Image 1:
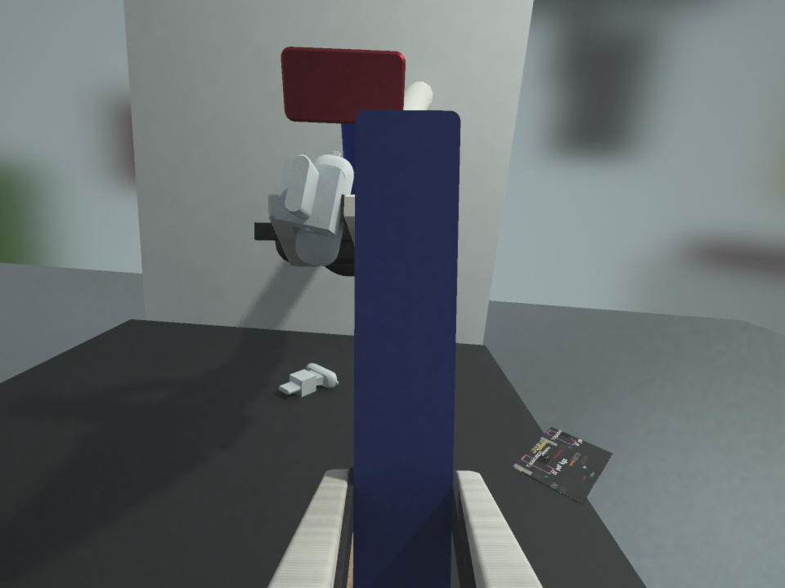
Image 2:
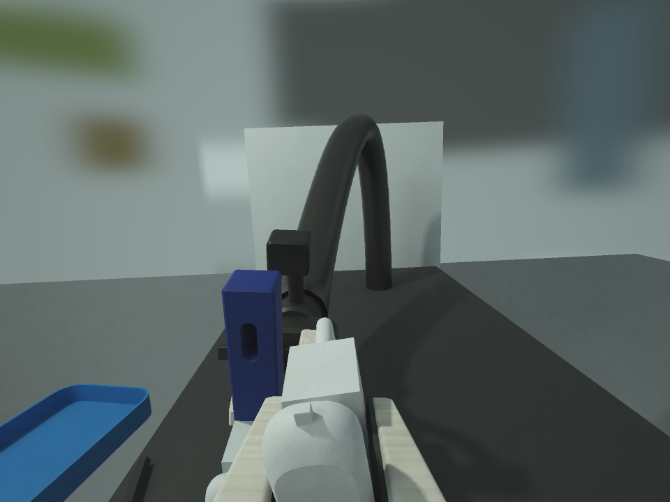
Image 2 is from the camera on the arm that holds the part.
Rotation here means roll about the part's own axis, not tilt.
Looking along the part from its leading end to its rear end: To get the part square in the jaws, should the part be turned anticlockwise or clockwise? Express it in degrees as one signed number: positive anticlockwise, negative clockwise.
11
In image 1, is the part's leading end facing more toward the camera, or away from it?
toward
